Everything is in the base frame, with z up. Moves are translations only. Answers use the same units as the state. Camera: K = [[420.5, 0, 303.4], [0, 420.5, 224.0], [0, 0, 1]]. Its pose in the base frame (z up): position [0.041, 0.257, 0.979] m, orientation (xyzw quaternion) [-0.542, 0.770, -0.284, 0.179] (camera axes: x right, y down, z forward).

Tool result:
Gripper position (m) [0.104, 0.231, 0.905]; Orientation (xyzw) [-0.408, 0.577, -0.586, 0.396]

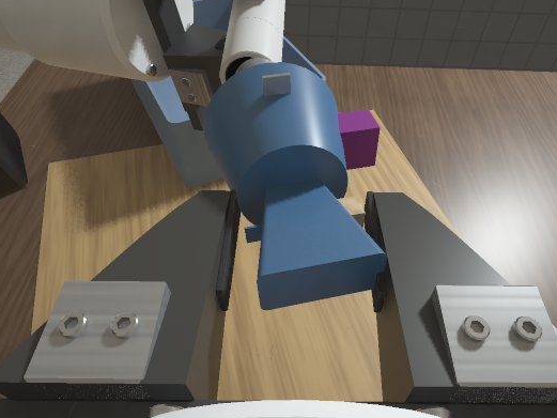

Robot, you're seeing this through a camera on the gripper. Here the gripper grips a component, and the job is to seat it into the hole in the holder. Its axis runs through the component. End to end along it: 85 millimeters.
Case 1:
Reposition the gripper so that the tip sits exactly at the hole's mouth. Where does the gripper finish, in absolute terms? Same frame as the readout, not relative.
[0.108, 0.233, 0.903]
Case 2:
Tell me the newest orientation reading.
[-0.408, 0.577, -0.586, 0.396]
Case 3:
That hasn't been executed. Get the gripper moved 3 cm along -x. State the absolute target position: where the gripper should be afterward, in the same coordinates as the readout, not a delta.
[0.074, 0.231, 0.905]
